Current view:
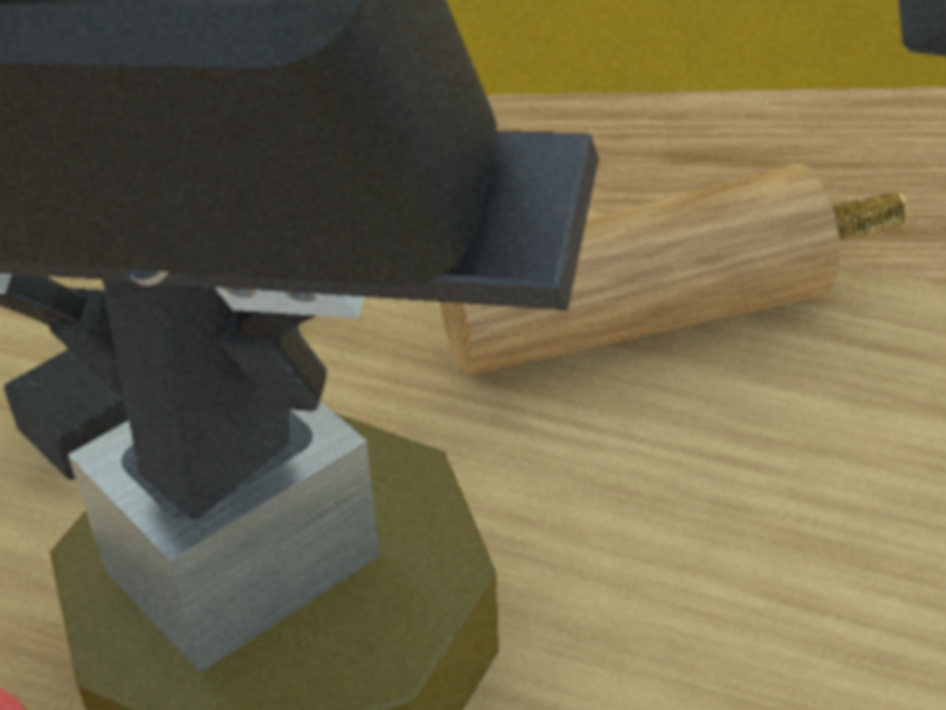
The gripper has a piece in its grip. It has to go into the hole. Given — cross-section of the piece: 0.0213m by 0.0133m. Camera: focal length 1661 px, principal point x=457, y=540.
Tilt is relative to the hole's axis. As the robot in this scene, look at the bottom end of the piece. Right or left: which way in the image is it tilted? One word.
left

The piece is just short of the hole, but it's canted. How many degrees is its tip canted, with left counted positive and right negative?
+3°

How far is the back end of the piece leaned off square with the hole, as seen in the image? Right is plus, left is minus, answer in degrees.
3°

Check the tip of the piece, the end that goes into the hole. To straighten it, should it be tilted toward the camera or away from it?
Toward the camera

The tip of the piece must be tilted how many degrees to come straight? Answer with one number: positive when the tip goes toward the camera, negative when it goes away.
+11°

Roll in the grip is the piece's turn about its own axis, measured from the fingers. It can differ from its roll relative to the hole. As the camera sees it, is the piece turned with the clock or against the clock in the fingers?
with

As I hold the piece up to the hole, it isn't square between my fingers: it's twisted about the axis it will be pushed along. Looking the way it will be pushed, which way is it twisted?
Clockwise

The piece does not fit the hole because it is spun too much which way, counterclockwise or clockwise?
counterclockwise

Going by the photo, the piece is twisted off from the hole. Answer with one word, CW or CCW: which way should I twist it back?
CW

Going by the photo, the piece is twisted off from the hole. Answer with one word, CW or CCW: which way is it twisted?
CCW

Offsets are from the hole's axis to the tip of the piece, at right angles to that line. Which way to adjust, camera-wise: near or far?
Far.

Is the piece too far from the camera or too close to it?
Too close to the camera, by 5.1 mm.
